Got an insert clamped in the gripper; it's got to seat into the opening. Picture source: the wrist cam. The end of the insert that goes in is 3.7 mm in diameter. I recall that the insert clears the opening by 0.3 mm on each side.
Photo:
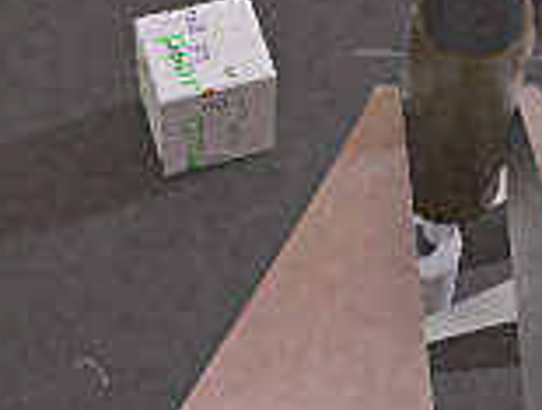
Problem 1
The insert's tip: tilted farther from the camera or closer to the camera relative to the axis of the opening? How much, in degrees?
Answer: Farther, 1 deg
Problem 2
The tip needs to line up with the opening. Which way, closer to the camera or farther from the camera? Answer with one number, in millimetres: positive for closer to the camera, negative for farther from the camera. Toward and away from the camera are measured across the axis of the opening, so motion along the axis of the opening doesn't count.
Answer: -1.0
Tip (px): x=438, y=228
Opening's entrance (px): x=418, y=240
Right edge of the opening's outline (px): x=437, y=243
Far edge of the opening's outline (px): x=421, y=223
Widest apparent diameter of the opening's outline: 39 px
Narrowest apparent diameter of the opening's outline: 34 px
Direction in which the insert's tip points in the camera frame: [0.00, 0.47, 0.88]
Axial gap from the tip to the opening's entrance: 5.6 mm
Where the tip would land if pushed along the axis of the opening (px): x=435, y=251
